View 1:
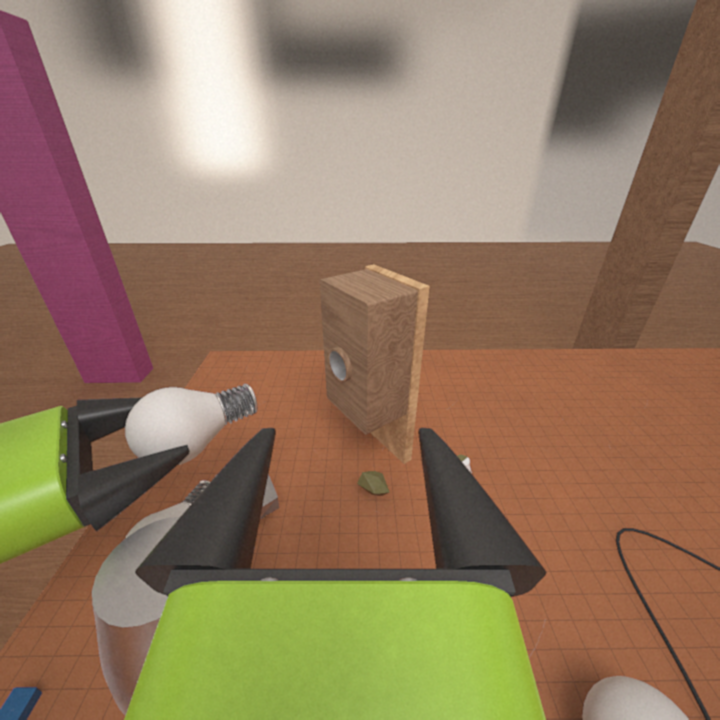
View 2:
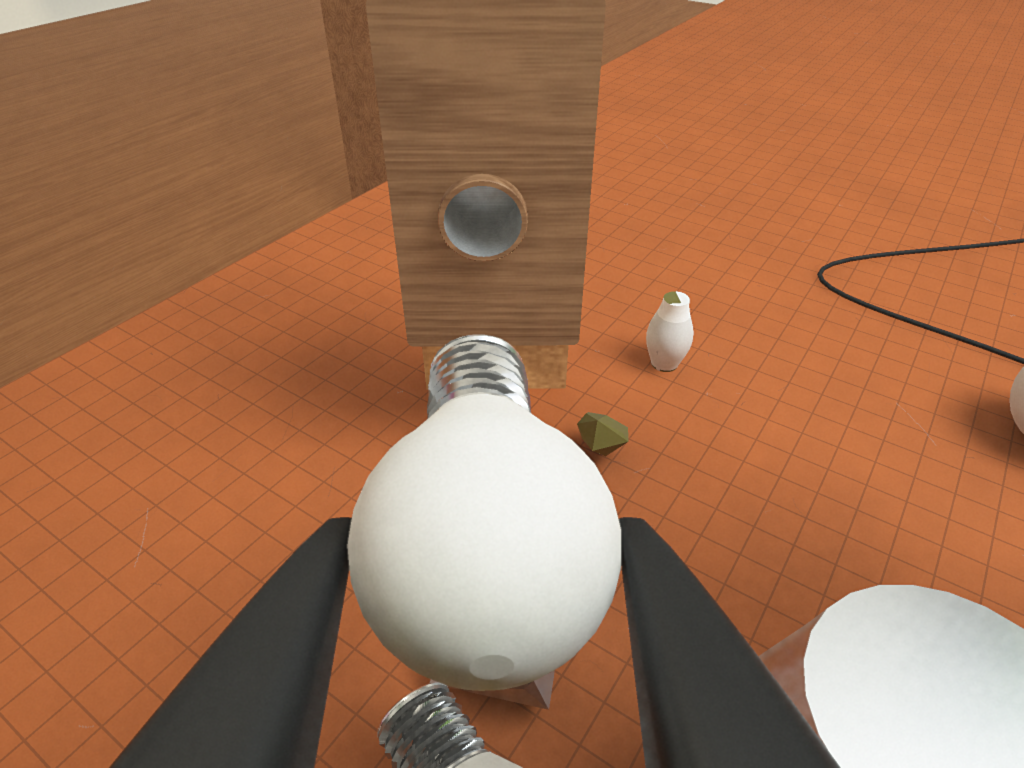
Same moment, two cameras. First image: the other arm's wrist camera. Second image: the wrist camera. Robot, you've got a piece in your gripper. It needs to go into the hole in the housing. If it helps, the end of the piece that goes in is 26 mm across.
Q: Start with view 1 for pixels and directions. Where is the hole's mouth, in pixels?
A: (337, 365)
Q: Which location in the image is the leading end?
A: (251, 398)
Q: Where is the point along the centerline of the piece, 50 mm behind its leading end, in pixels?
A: (183, 422)
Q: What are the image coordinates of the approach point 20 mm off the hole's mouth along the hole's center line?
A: (318, 372)
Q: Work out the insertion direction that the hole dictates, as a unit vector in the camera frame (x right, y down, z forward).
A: [0.81, -0.30, 0.50]
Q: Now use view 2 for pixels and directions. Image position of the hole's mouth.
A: (482, 222)
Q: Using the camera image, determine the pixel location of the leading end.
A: (477, 372)
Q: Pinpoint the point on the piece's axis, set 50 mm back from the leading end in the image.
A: (484, 513)
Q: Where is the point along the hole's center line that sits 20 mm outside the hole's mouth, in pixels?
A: (481, 251)
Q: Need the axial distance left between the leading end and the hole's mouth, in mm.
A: 80.7 mm
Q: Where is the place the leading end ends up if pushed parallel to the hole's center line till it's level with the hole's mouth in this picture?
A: (482, 225)
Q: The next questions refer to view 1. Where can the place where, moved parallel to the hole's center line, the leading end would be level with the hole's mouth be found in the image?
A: (337, 366)
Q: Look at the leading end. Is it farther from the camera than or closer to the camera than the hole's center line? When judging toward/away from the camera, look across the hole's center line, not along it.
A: farther
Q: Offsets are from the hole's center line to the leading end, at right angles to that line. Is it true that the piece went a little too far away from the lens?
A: Yes
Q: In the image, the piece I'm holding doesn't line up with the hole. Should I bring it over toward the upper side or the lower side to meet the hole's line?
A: upper
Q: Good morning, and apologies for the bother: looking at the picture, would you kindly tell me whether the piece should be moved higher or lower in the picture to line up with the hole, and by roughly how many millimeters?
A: Higher, by 0.9 mm
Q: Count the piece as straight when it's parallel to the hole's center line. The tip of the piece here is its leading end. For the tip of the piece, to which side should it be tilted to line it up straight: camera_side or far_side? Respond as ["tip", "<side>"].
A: ["tip", "camera_side"]
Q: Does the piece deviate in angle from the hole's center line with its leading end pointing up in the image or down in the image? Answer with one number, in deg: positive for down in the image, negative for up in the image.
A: 1
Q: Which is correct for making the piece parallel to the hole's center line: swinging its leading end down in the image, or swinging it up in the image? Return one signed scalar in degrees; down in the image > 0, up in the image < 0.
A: -1
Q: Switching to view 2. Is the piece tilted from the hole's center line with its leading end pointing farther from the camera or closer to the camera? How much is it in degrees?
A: farther, 4°
